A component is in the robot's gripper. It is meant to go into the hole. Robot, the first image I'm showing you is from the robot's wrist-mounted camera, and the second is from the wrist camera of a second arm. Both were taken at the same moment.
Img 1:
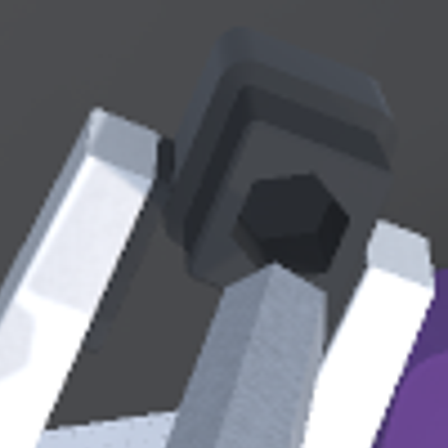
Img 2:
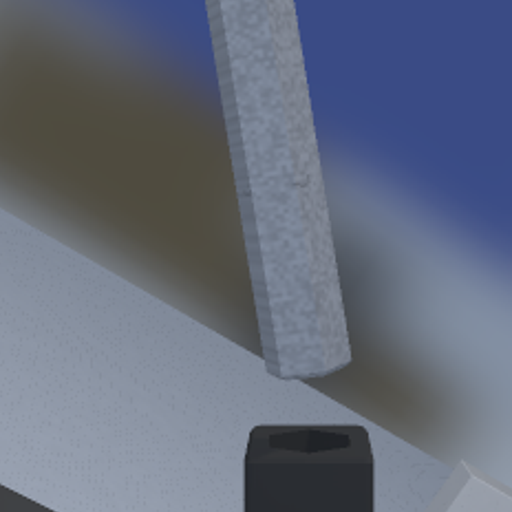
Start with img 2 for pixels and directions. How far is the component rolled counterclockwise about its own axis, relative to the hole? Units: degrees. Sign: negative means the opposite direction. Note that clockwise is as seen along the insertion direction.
23
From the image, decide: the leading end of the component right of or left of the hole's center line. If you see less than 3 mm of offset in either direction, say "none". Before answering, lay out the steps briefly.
Leading end at (309, 371), hole at (308, 440)
Gap along the axis ≈ 7.2 mm
Pushed straight in, it lands at (309, 452)
Its miss has a component of 0.7 px right
Scale that way ≈ 11.23 px/mm
Offset = 0.7 / 11.23 = 0.1 mm
Final answer: none
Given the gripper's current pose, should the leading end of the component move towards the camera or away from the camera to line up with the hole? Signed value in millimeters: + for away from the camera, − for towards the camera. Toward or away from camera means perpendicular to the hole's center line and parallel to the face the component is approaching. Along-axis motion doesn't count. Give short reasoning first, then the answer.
Img 2: leading end at (309, 371), hole at (308, 440)
Img 1: leading end at (275, 316), hole at (290, 227)
Let g be the gap along the axis, d the offset away from img 2's camera, and s the offset to the right in img 2
s ≈ 0.1 mm
In img 2 it looks 5.9 mm out along the axis: 0.97 g + 0.25 d = 5.9
In img 1 it looks 5.5 mm out along the axis: 0.32 g - 0.78 d + 0.54 s = 5.5
Solving: g = 7.1 mm, d = -4.1 mm
Final answer: 4.1
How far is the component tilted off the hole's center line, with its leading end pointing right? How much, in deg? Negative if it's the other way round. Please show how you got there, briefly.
Leading end at (309, 371)
30 mm back along its center line: (253, 28)
If it were straight, that would be at (309, 23)
The difference has a component of 55.8 px left
At about 11.66 px/mm, that's 55.8 / 11.66 = 4.8 mm
Its tail end leans asin(4.8 / 30) = 9° that way, so its leading end points right
Final answer: 9
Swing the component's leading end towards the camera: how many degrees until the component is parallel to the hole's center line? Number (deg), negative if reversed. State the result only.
0
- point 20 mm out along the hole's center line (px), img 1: (313, 330)
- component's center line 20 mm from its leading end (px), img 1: (244, 418)
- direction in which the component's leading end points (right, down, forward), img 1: [0.15, -0.12, 0.98]
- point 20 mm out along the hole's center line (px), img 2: (308, 221)
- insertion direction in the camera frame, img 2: [0.00, 1.00, 0.04]
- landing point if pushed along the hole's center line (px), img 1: (268, 279)
